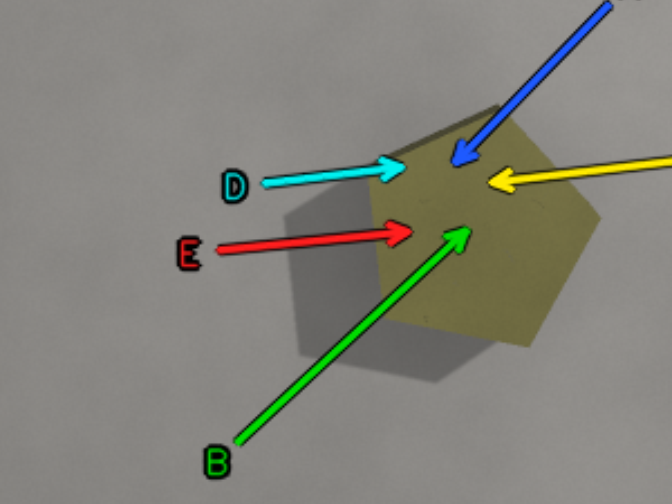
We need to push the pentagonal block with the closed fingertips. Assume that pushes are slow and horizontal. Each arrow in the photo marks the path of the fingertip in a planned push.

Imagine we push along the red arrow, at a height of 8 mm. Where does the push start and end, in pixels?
From (220, 250) to (407, 231)

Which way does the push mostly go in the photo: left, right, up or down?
right

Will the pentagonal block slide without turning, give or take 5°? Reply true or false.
true
